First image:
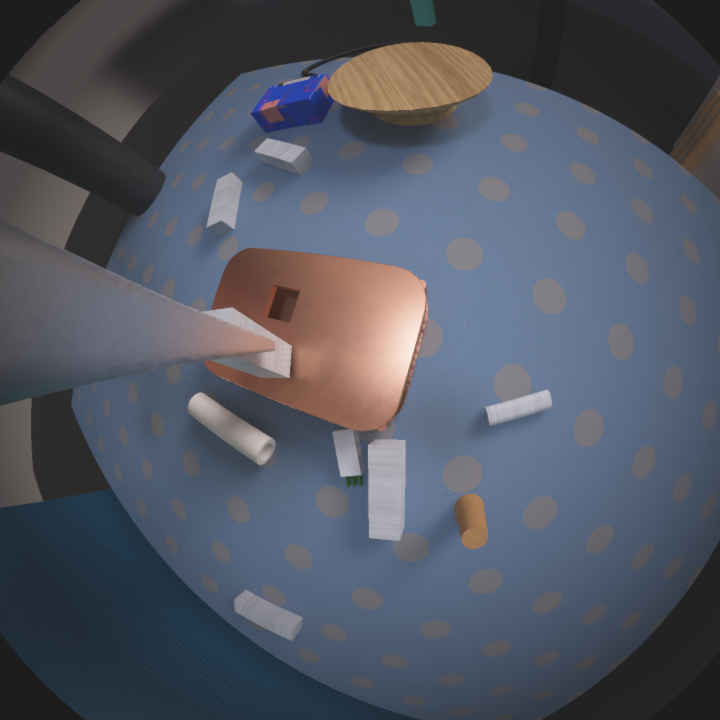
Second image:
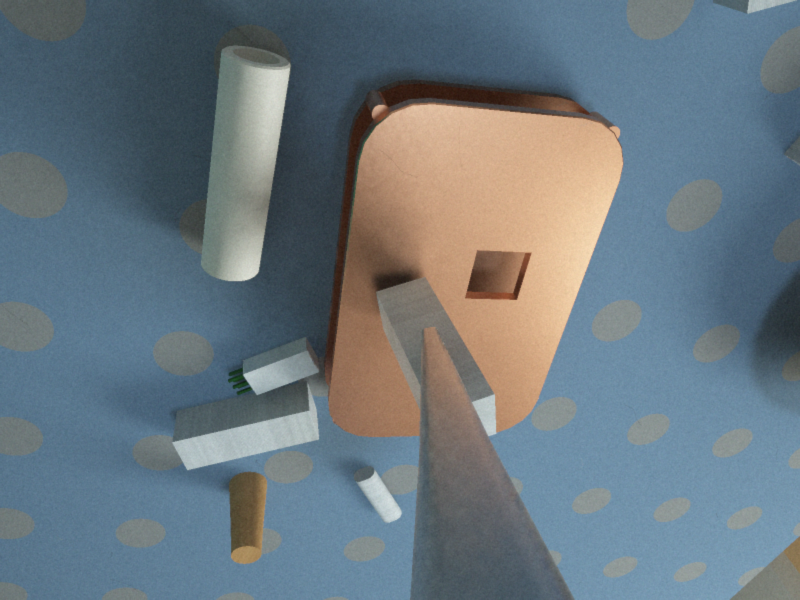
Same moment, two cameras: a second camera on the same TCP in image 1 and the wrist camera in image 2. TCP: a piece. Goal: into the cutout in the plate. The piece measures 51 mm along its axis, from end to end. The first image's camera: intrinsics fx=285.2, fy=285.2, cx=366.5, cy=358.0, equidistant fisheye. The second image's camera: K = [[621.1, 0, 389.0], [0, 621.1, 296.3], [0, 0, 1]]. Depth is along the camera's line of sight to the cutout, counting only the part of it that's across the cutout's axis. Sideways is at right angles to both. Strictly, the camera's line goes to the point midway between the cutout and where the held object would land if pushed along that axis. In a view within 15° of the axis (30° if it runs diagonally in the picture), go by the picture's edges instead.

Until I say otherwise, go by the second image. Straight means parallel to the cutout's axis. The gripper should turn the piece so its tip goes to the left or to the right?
So the tip goes to the right.

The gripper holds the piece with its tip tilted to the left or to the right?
The tip is tilted to the left.

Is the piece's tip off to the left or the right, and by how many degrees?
The left, 6°

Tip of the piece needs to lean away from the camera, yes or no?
Yes

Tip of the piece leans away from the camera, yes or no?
No

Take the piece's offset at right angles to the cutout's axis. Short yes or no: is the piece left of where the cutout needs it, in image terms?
Yes

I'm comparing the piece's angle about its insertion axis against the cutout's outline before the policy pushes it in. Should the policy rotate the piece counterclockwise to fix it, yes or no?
No.

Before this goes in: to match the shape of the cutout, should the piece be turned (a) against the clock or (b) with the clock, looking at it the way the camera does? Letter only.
b
